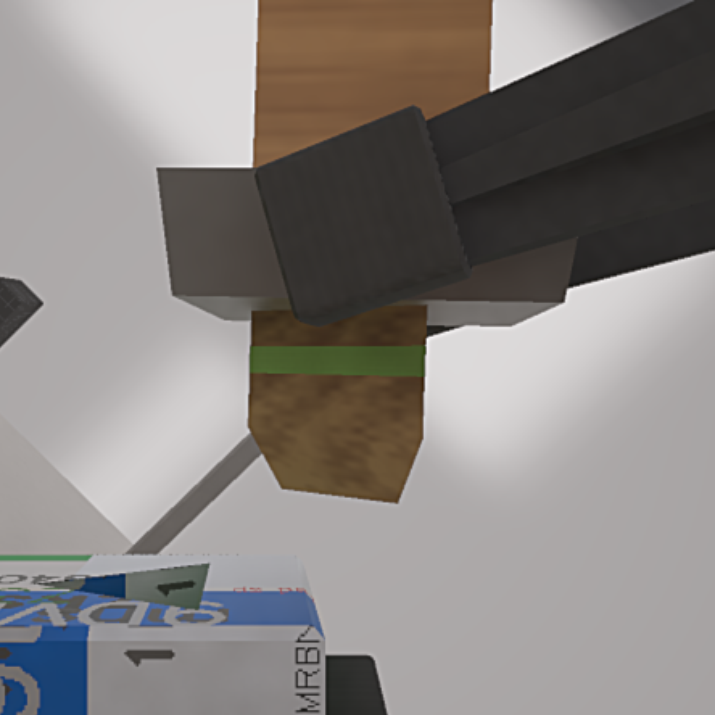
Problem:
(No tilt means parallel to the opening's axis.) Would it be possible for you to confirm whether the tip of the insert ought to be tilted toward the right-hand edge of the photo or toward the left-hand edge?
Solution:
It ought to be tilted toward the right-hand edge.

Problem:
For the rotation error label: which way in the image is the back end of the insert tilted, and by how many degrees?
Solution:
Right, 1.9°

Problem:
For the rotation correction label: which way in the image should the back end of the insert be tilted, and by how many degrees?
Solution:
Left, 1.9°

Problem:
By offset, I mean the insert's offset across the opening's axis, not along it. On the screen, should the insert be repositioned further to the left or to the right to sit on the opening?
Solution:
It should be repositioned further to the left.
